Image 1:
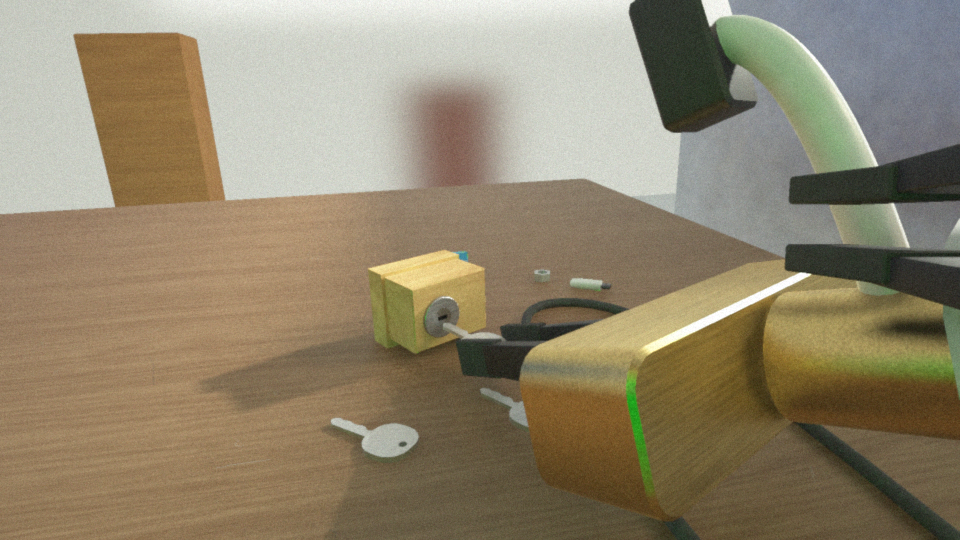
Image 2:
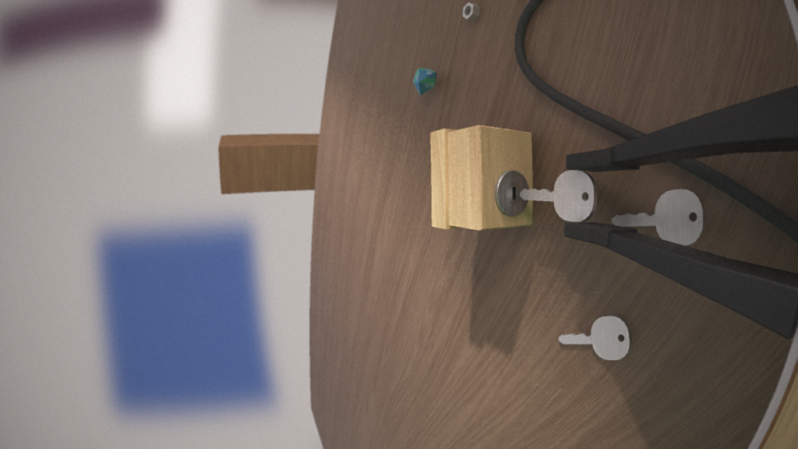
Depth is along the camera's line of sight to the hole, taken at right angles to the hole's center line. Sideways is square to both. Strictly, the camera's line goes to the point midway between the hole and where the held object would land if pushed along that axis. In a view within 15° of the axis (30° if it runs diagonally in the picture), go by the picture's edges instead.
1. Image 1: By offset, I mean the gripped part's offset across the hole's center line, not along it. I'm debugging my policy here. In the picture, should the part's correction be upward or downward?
Upward
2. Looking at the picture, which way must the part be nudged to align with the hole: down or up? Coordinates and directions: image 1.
Up
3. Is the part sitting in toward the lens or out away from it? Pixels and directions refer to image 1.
out
